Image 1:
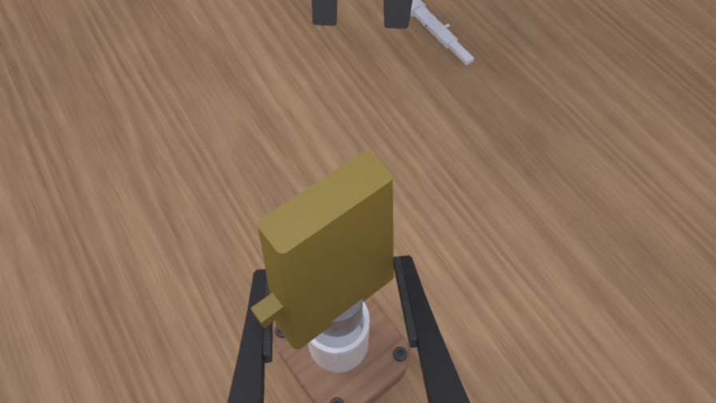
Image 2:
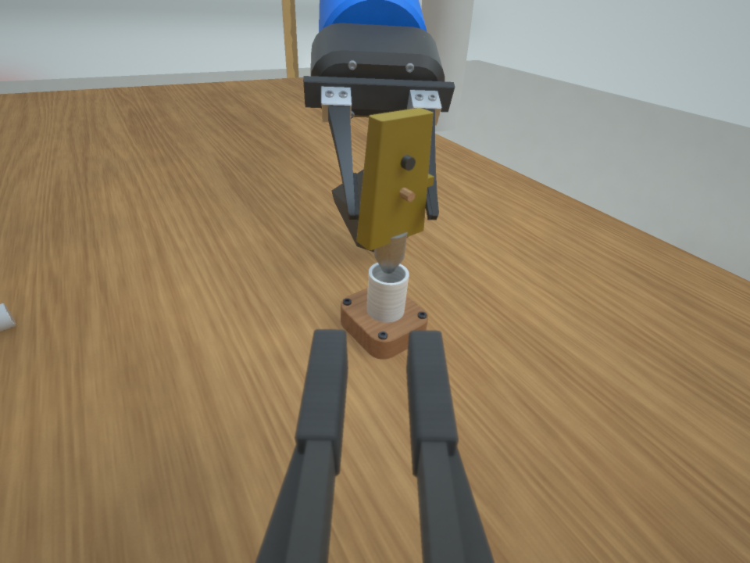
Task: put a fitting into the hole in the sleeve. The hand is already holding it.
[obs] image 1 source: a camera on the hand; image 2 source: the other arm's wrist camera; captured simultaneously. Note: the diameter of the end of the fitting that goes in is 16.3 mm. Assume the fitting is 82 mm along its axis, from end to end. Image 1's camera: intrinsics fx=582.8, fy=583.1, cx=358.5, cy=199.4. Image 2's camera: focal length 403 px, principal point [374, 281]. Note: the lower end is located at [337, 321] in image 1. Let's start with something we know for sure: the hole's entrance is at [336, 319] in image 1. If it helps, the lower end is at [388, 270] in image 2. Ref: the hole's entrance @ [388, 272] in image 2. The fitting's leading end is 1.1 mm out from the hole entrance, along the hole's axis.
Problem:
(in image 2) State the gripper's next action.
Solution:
It's lined up and straight, so push it straight in.
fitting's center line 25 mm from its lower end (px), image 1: [335, 294]
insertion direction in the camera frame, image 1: [0.00, 0.49, 0.87]
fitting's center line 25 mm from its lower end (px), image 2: [391, 230]
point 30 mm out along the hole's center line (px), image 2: [393, 224]
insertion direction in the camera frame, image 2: [-0.05, 0.80, 0.60]
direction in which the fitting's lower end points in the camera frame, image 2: [-0.05, 0.80, 0.60]
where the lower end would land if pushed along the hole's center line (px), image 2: [387, 271]
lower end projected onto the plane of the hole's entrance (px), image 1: [337, 322]
